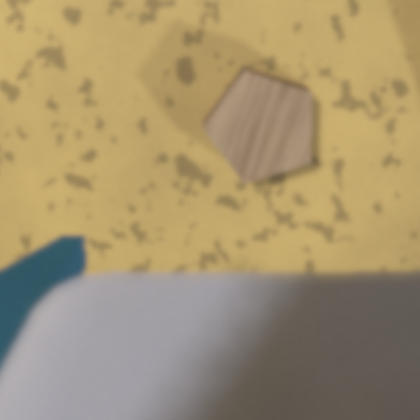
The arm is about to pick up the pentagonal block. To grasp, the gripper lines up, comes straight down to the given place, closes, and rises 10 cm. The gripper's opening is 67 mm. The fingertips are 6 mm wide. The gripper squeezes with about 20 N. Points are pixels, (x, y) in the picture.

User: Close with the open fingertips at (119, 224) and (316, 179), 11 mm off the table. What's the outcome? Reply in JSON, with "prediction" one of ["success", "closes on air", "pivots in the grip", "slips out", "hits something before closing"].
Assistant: {"prediction": "closes on air"}
